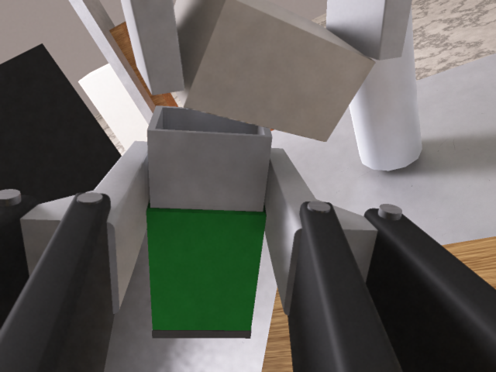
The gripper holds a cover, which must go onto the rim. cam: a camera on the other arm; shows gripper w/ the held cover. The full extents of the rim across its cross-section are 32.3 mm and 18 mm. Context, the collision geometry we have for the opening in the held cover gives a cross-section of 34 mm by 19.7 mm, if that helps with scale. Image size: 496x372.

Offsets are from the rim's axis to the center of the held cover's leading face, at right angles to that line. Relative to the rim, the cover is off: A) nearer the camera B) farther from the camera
A
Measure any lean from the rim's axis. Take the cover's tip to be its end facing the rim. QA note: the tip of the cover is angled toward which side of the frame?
Left
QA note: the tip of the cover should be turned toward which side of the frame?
Right
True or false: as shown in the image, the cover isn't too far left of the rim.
True
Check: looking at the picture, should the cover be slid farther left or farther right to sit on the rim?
Farther left
